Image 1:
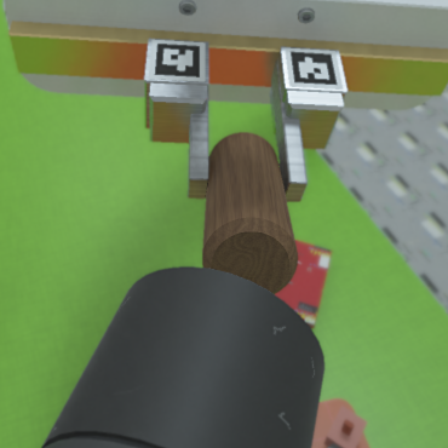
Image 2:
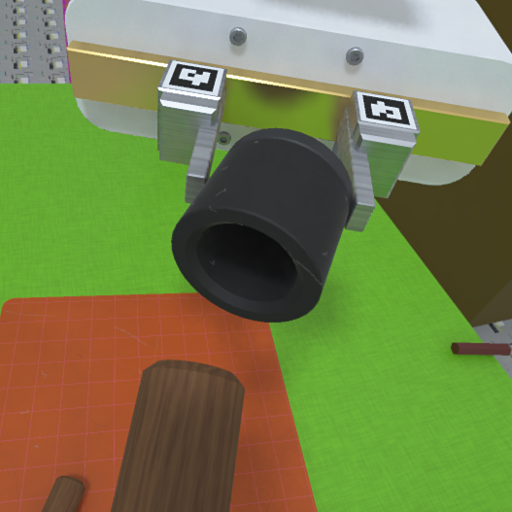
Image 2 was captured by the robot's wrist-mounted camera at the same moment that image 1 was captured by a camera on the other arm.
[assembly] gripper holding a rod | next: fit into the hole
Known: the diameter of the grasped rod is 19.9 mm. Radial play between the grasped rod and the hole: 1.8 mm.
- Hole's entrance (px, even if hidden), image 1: [220, 341]
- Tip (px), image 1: [250, 265]
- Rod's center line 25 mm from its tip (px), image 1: [246, 205]
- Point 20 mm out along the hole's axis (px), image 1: [251, 253]
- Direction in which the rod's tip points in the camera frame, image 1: [0.01, 0.31, -0.95]
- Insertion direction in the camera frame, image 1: [-0.29, 0.50, -0.82]
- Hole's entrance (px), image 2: [242, 271]
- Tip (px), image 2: [195, 370]
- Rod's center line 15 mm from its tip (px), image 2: [180, 455]
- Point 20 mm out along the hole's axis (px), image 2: [203, 345]
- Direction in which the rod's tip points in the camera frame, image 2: [0.15, -0.88, 0.45]
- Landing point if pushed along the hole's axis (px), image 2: [237, 287]
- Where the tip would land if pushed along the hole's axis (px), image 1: [217, 363]

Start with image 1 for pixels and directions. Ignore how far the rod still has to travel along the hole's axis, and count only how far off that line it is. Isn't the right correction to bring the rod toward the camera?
Yes

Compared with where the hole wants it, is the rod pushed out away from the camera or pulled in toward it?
Pushed out

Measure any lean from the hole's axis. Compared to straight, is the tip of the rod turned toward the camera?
Yes

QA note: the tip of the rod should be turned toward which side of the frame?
Left

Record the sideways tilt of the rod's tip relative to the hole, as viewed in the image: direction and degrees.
Right, 13.3°
